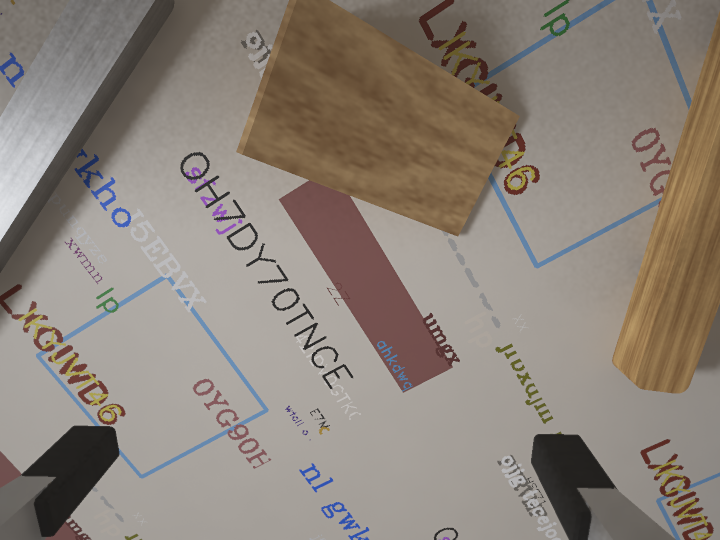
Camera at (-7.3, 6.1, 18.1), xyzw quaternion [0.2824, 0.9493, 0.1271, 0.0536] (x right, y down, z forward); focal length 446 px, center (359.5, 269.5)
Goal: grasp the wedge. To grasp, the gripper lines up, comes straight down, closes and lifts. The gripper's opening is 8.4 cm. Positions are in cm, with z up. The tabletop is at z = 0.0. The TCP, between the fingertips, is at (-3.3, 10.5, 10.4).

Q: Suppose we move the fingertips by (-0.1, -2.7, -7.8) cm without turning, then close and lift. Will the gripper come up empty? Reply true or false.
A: true

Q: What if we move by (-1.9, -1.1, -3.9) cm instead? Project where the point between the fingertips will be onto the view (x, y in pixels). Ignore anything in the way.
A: (371, 292)

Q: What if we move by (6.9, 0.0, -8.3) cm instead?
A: (206, 389)

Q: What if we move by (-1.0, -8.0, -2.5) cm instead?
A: (159, 77)

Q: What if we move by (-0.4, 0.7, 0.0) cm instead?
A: (357, 459)
